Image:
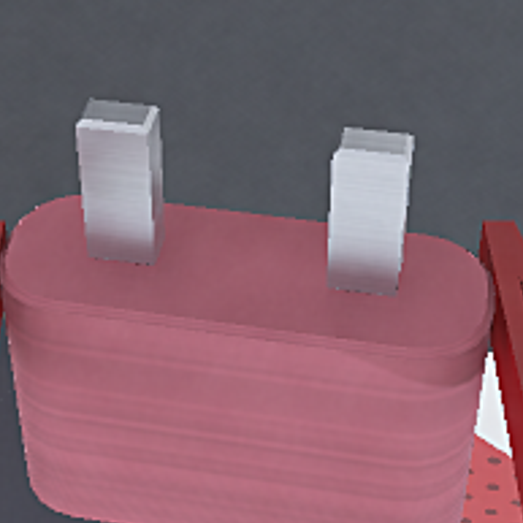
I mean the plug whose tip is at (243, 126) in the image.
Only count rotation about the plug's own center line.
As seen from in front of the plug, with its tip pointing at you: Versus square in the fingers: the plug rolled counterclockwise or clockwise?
Clockwise
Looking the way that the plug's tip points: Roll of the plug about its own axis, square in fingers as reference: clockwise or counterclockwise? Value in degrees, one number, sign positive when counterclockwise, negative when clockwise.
+11
